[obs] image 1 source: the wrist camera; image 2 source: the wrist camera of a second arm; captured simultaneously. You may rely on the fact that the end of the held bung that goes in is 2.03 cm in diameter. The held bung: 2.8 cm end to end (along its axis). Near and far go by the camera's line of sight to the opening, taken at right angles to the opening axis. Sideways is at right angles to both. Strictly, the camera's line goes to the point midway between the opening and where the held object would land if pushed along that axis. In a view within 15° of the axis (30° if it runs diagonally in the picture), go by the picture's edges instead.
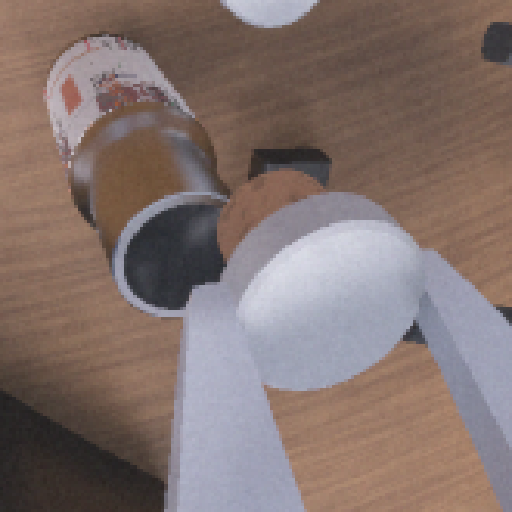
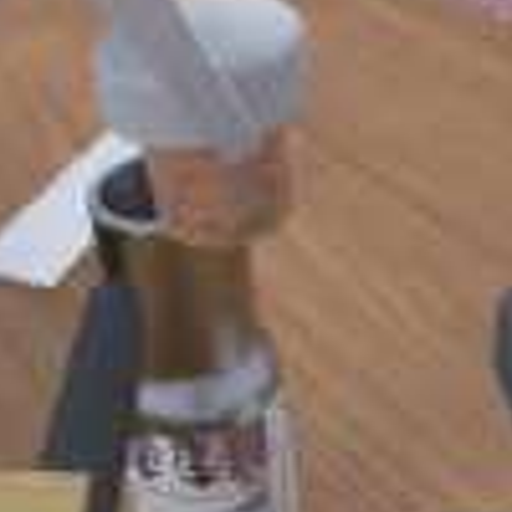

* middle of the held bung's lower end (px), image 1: [273, 221]
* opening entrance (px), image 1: [185, 258]
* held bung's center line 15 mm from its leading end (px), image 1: [303, 266]
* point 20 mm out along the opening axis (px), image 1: [216, 321]
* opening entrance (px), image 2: [163, 185]
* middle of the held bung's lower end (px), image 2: [225, 210]
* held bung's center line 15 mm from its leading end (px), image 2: [210, 119]
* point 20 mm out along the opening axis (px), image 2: [145, 68]
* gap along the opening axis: 1.8 mm
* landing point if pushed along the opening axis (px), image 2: [226, 221]
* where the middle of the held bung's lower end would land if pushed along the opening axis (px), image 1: [269, 217]
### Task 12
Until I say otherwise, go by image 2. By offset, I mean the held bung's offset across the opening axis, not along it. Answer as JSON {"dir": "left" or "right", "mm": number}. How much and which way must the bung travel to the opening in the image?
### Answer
{"dir": "left", "mm": 8.6}
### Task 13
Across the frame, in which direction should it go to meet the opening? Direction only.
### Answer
left
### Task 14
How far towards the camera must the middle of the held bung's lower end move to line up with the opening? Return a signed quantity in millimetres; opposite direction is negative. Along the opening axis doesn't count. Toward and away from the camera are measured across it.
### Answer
-12.5
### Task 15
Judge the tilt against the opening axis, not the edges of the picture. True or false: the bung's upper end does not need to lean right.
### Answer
false
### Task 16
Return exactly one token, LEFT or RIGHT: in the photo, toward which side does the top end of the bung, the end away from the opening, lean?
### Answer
LEFT
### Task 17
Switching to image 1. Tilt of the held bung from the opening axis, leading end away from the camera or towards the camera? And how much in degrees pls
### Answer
2 deg towards
